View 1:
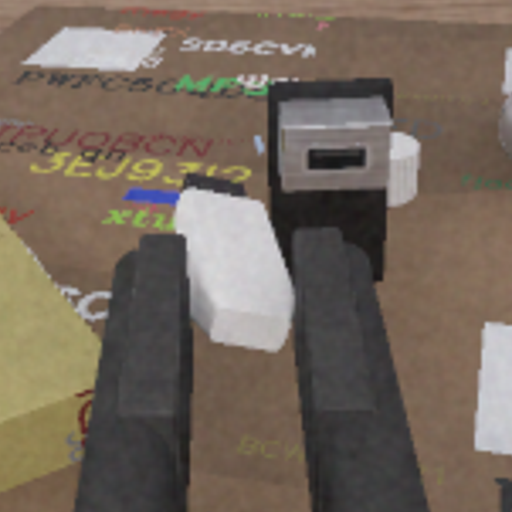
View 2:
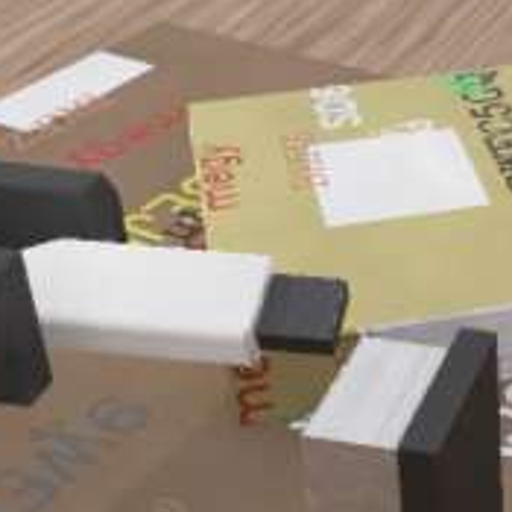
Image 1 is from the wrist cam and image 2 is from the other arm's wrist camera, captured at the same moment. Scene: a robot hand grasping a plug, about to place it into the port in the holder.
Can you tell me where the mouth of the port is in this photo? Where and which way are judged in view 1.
[336, 158]
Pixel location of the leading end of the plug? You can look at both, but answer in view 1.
[211, 186]
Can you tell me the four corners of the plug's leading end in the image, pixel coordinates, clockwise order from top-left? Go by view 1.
[186, 171], [242, 182], [236, 201], [180, 190]
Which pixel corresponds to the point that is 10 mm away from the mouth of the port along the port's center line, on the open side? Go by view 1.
[341, 180]
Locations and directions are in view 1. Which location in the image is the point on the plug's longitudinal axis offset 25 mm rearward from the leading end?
[227, 245]
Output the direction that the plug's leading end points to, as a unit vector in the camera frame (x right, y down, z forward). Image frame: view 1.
[-0.10, -0.49, 0.87]
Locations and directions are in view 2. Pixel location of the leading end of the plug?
[340, 317]
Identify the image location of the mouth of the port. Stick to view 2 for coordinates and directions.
[336, 427]
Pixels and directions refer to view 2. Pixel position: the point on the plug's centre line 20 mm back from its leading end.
[215, 306]
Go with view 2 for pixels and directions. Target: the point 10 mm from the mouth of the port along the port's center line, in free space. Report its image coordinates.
[269, 417]
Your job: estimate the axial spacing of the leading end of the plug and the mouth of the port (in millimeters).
10
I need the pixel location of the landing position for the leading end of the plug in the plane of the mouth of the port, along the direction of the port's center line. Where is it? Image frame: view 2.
[399, 325]
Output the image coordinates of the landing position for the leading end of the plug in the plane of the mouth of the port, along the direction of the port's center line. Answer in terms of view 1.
[212, 165]
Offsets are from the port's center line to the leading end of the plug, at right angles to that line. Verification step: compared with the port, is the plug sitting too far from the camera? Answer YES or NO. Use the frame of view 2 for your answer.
YES
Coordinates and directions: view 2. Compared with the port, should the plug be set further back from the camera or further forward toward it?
Further forward
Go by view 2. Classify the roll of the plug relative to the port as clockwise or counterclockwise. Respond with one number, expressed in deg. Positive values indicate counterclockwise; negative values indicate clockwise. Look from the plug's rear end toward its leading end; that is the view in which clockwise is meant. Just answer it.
-17.9
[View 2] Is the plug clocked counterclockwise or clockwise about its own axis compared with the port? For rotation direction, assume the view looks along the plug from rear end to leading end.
Clockwise
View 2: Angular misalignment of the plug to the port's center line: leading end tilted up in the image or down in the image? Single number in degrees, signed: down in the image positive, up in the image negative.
-3.1
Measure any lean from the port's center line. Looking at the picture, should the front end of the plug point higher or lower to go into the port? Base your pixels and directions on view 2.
lower
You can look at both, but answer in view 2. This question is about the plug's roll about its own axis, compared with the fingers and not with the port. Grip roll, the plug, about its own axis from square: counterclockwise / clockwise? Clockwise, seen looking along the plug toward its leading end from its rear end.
Clockwise
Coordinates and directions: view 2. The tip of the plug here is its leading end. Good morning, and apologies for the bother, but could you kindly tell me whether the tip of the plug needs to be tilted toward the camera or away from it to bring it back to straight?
Toward
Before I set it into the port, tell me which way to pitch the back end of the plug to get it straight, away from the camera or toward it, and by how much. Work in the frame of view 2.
Away from the camera by 6.5°
